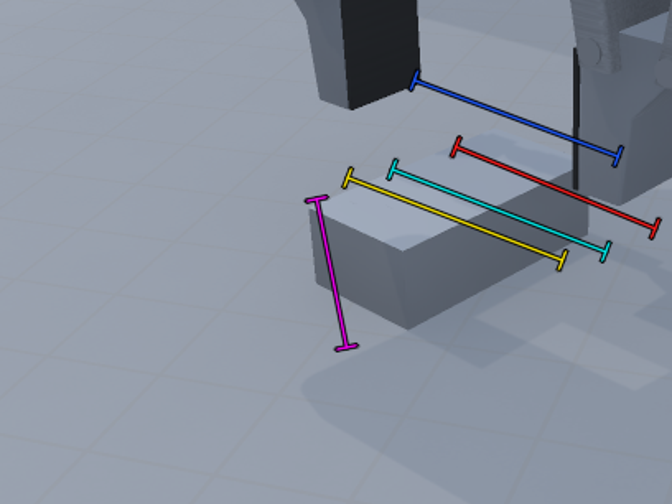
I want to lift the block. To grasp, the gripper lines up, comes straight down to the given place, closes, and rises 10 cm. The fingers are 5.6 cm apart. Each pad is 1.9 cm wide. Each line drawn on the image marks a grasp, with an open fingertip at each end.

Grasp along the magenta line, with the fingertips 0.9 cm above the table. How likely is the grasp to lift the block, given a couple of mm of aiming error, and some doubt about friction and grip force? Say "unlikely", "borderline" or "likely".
unlikely
